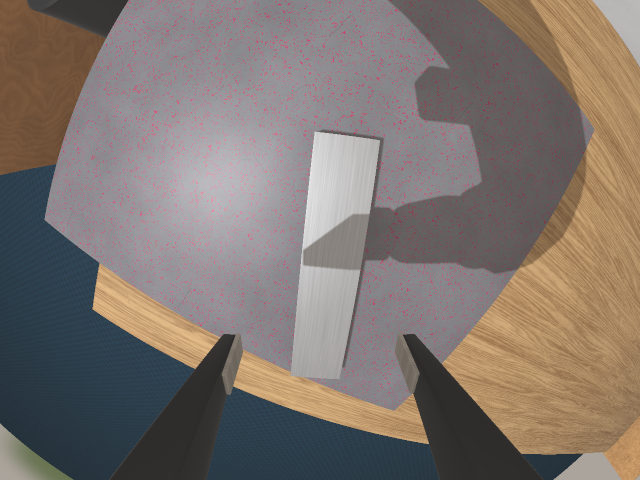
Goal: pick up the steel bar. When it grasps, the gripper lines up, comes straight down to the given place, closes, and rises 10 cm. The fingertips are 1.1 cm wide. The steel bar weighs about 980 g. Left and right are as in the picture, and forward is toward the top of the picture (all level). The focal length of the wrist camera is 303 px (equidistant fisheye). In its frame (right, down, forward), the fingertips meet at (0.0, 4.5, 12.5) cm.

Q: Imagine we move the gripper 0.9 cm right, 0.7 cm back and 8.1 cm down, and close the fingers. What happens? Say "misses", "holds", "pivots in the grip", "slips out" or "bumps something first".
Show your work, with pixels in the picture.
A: Open fingertips: (280, 279) and (379, 279)
Their height above the table: 2.1 cm
Way in: clear.
Between the pads: nothing. They close 0.5 cm short of it.
Answer: misses

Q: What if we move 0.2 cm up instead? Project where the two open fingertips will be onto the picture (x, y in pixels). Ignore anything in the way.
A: (241, 344) and (397, 344)

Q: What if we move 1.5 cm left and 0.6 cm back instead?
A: (211, 351) and (361, 355)

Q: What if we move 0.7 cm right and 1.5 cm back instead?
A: (260, 369) and (405, 367)
